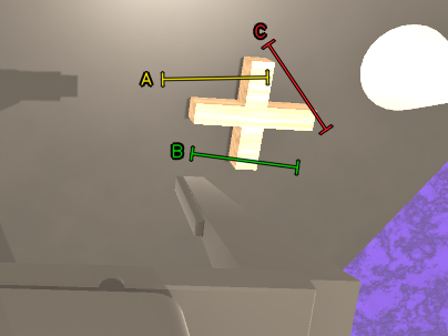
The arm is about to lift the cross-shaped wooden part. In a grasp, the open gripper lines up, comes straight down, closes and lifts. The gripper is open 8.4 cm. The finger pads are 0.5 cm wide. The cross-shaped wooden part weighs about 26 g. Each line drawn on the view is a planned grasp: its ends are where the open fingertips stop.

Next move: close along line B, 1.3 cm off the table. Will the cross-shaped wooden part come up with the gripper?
Yes
